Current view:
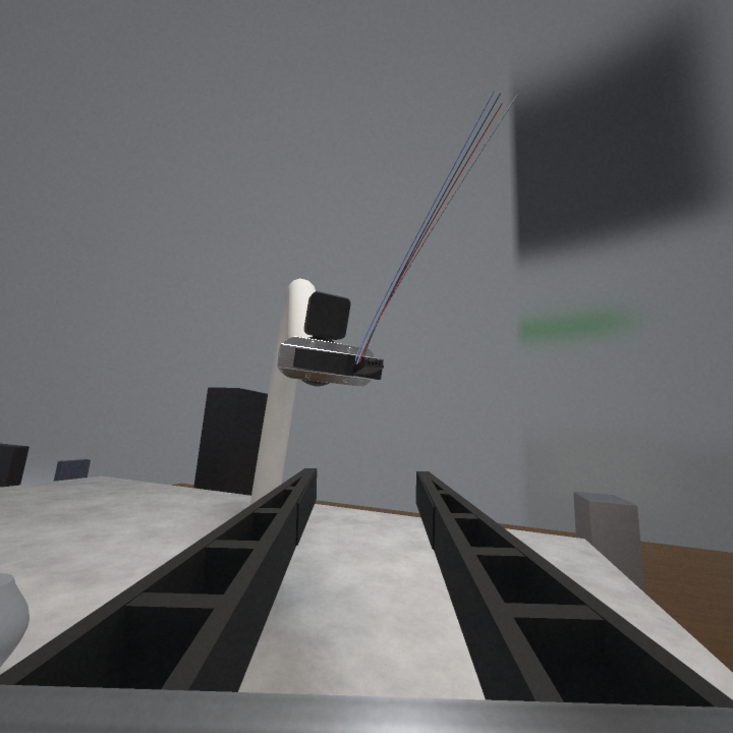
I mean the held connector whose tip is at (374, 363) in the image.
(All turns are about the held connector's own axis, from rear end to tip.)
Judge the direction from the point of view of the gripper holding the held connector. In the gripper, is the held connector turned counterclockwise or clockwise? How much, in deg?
Clockwise, 5 degrees
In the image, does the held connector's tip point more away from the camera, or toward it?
Toward
